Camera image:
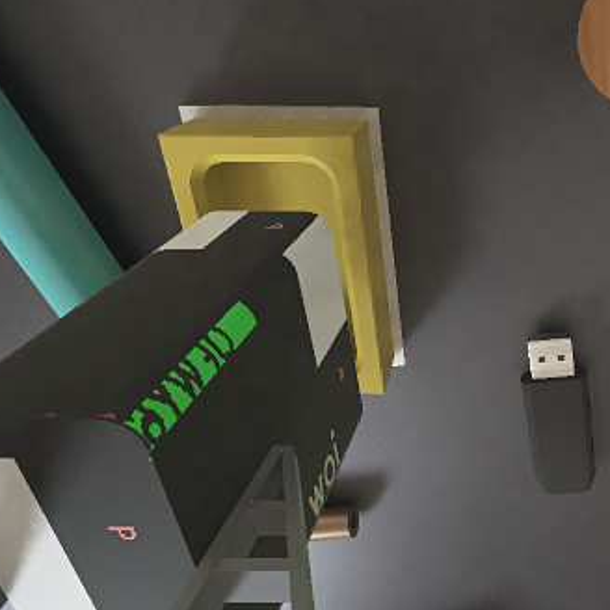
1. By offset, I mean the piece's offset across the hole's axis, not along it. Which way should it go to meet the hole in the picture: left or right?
Left
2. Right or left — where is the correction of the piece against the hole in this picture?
Left
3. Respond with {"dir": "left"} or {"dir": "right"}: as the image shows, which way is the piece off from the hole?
{"dir": "right"}
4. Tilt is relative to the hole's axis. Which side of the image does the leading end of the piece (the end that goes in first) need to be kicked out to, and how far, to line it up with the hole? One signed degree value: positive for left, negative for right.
4°
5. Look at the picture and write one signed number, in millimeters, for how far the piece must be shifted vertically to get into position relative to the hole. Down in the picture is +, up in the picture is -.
-4.2 mm
